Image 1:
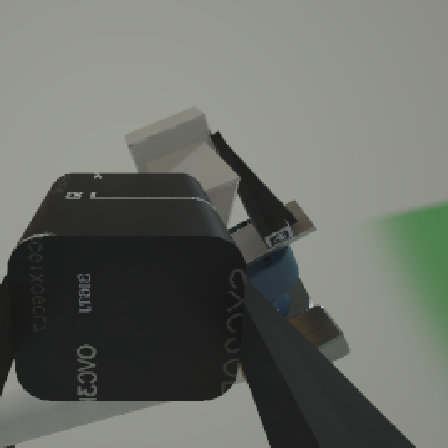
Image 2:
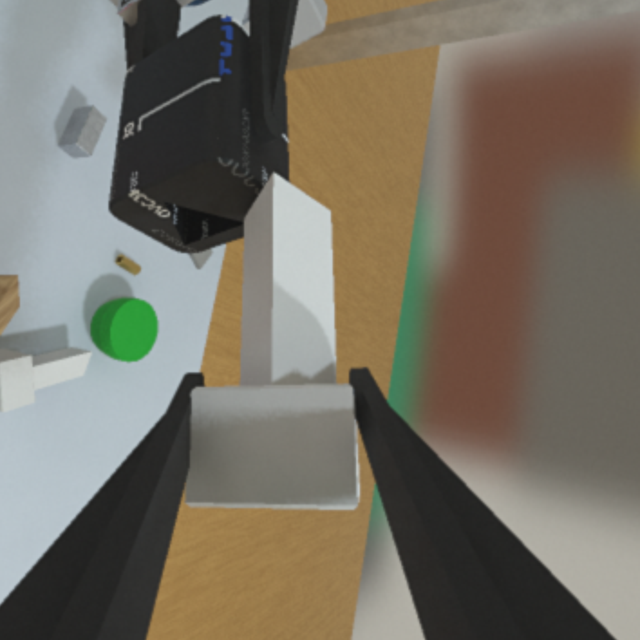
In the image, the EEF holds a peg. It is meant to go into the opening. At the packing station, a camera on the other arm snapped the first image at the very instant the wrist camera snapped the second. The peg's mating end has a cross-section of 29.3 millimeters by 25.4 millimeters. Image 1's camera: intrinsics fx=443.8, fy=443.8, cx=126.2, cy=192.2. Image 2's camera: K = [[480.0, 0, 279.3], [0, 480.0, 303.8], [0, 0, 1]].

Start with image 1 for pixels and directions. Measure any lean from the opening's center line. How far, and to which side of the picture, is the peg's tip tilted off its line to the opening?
2° to the right

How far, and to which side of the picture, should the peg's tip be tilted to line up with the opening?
2° to the left

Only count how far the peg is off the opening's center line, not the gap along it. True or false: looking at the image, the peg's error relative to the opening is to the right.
True

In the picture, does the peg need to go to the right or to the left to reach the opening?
It needs to go to the left.

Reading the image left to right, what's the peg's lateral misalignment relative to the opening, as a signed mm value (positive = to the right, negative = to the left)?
+33.3 mm

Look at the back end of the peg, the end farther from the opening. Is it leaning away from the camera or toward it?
Toward it
